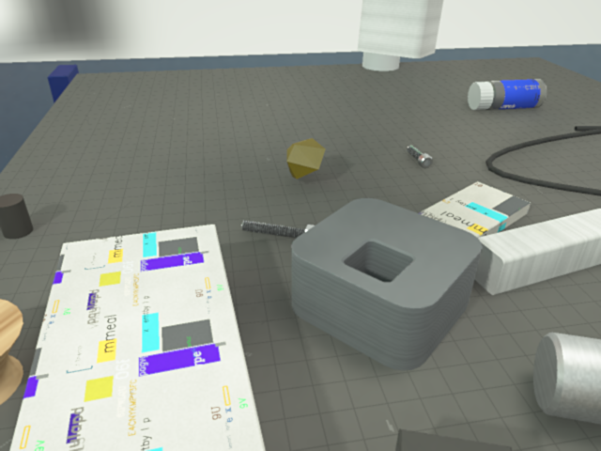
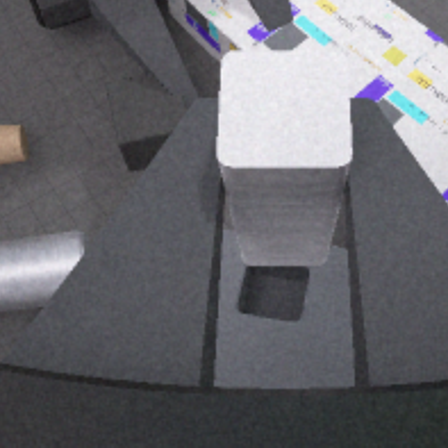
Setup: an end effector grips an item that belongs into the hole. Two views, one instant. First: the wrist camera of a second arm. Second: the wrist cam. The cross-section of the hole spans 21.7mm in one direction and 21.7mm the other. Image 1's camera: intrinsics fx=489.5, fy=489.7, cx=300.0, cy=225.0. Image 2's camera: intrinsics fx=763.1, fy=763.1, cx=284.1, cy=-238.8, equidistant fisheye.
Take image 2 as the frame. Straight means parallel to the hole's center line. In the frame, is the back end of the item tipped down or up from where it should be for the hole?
down
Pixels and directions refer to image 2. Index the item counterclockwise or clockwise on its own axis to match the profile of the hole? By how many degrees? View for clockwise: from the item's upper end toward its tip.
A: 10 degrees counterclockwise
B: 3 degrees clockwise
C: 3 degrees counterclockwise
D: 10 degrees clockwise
D
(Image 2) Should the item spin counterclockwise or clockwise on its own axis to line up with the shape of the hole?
Clockwise
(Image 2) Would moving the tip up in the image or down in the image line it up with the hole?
Up
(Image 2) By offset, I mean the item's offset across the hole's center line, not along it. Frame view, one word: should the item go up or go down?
up
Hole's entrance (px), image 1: (378, 259)
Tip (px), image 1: (396, 51)
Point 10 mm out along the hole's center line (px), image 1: (381, 238)
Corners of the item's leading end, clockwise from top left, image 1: (355, 50), (377, 45), (436, 52), (418, 58)
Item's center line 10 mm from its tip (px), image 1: (401, 18)
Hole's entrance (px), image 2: (273, 289)
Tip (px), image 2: (284, 227)
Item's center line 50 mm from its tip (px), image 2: (284, 166)
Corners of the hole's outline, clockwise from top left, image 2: (248, 255), (310, 266), (300, 322), (235, 311)
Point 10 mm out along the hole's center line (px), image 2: (273, 281)
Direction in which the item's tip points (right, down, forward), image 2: [0.00, 0.76, 0.65]
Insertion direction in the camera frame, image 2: [0.00, 0.82, 0.58]
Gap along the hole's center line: 79.2 mm
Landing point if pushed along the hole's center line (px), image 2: (283, 301)
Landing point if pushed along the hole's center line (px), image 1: (374, 251)
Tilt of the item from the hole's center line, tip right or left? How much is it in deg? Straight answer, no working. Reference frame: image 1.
Left, 2 degrees
